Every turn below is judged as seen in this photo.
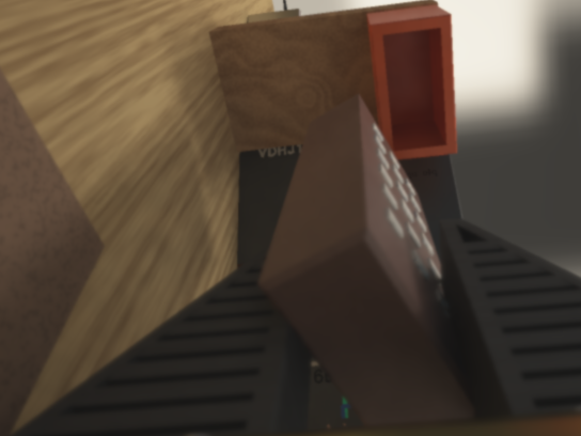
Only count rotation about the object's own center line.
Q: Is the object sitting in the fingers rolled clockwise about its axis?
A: No
